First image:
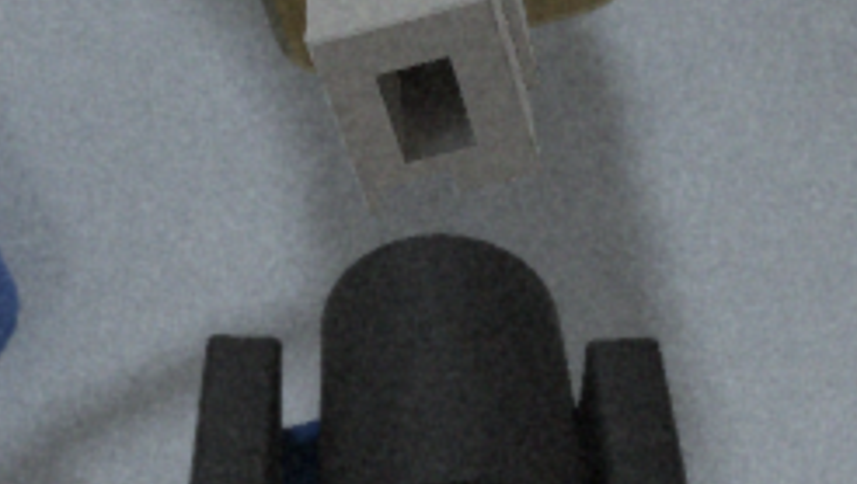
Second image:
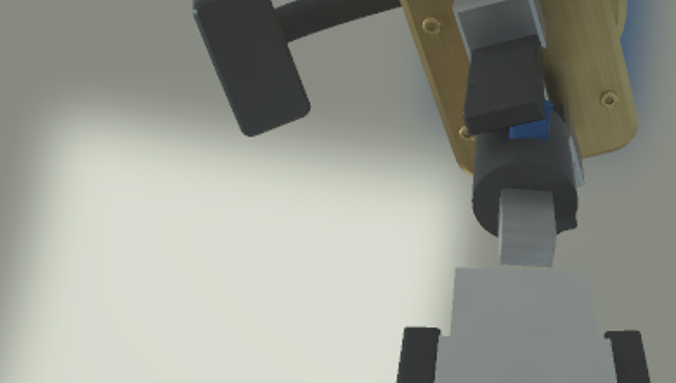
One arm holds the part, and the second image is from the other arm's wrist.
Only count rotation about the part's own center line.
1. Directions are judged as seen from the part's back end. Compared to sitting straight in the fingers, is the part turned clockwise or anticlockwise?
Anticlockwise
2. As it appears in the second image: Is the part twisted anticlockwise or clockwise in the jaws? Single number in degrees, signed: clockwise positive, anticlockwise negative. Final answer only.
21
